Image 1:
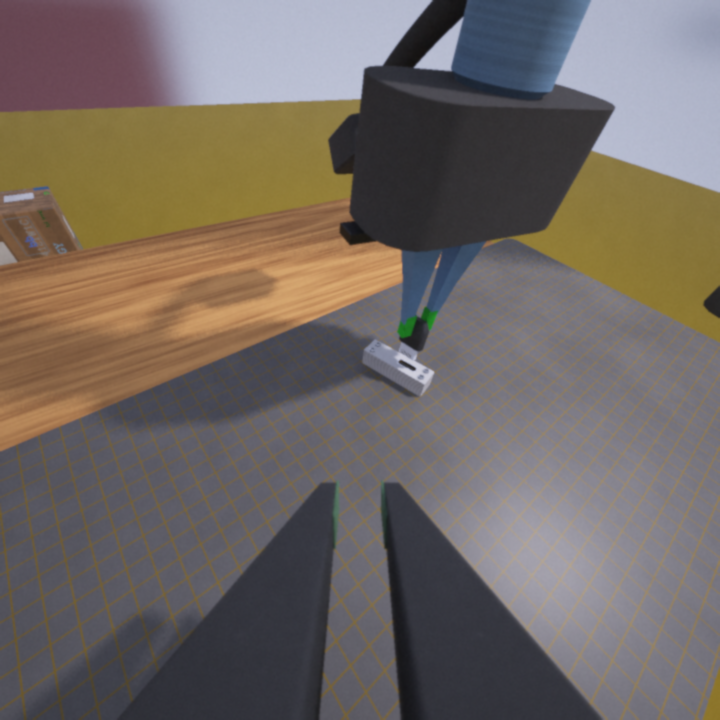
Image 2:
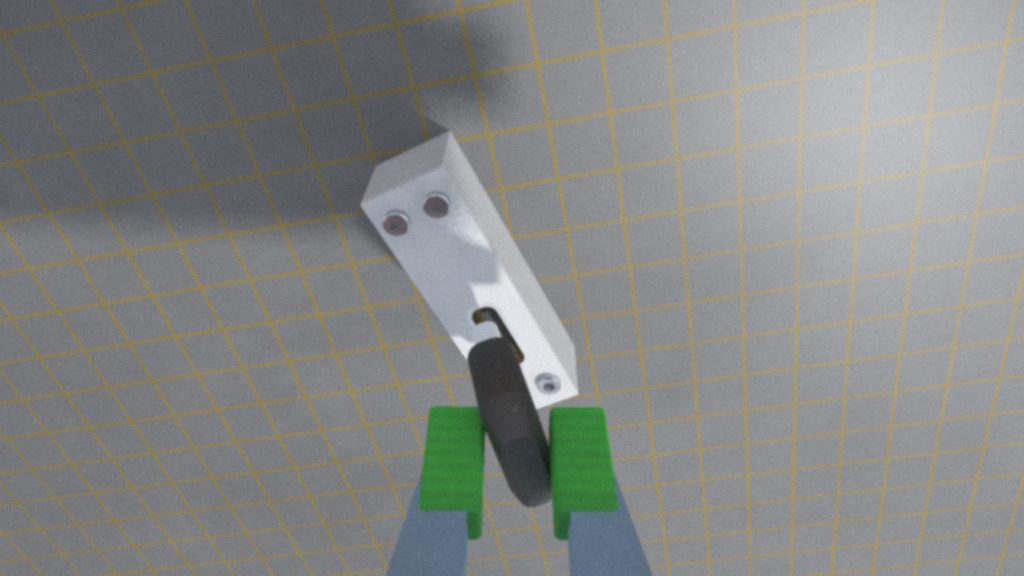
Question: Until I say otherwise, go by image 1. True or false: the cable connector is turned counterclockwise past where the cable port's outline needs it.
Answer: False

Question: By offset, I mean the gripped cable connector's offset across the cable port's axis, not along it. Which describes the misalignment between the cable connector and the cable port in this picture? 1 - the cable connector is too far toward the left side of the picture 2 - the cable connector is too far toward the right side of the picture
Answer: 1

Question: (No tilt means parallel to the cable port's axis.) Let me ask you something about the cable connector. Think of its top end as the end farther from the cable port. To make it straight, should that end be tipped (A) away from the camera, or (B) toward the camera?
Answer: B

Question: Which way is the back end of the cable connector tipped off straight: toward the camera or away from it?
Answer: The back end is tipped away from the camera.

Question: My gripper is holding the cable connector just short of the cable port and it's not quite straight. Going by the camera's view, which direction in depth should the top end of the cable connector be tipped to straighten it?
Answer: Toward the camera

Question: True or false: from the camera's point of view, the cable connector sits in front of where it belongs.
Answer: False

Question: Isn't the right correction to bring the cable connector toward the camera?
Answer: Yes

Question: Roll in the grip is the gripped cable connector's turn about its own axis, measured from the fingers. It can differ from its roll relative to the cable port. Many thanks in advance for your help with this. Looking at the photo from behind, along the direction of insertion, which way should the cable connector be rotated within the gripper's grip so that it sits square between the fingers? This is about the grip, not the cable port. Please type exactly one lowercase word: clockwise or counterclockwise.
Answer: clockwise

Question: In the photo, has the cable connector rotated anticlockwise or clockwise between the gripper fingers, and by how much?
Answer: It has rotated 18° anticlockwise between the fingers.

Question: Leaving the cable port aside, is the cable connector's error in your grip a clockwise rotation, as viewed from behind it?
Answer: No

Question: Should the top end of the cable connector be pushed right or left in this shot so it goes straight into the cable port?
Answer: Left.

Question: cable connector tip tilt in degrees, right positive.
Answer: -3

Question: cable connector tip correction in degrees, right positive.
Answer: 3
